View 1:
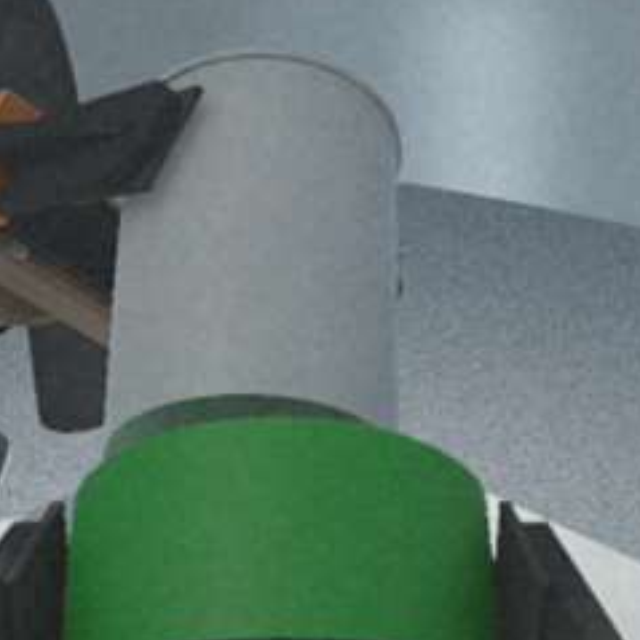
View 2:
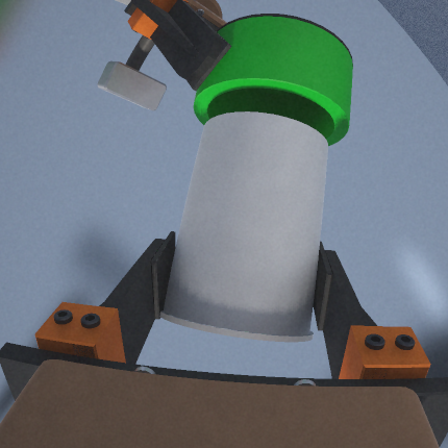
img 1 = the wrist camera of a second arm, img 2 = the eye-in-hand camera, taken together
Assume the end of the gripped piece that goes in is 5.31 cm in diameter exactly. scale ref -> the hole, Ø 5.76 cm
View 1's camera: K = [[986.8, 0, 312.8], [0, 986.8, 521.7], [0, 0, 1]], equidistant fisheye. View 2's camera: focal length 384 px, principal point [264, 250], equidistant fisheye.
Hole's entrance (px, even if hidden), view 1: [280, 521]
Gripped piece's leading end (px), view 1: [250, 468]
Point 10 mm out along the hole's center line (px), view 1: [280, 469]
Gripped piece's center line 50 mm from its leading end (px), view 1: [257, 249]
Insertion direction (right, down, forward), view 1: [0.02, 0.91, -0.42]
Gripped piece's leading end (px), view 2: [265, 140]
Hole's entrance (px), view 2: [270, 121]
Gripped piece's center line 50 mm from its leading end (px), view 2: [246, 257]
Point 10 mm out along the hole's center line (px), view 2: [267, 141]
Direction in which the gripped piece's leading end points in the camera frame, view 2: [0.15, -0.98, 0.09]
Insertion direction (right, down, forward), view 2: [0.14, -0.98, 0.12]
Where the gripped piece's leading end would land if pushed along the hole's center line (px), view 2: [269, 114]
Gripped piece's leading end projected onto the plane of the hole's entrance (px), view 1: [250, 531]

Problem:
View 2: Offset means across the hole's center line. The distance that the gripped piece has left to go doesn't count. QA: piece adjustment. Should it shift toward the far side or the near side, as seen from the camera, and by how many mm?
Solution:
Far side, 6.6 mm

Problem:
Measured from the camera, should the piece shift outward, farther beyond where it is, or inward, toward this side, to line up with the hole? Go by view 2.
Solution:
Outward

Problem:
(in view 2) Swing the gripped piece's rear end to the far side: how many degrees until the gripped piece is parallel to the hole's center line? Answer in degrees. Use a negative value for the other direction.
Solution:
-2

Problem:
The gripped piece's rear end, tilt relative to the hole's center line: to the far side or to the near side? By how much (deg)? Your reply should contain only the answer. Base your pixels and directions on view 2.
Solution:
Far side, 2 deg

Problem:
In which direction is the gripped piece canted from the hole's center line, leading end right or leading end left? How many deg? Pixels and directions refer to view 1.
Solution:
Left, 1 deg
